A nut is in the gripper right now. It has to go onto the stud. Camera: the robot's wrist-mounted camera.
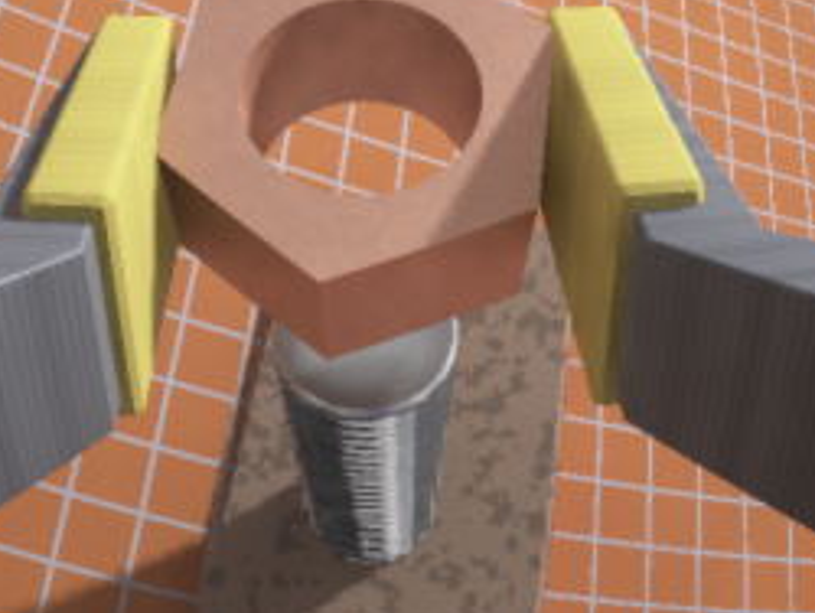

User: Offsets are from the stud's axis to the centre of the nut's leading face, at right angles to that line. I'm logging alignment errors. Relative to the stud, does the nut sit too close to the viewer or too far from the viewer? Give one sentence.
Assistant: It sits too far from the viewer.
